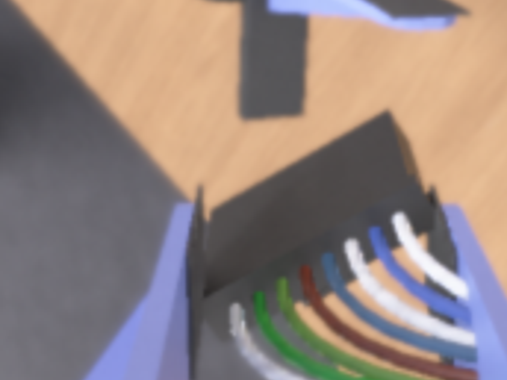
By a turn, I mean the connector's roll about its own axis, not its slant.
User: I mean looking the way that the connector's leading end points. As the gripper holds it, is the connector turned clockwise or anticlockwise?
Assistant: Anticlockwise

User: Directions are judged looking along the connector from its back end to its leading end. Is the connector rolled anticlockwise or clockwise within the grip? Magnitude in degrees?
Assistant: 31.7° anticlockwise

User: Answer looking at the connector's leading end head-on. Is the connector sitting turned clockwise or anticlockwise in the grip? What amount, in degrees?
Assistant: 31.7° clockwise
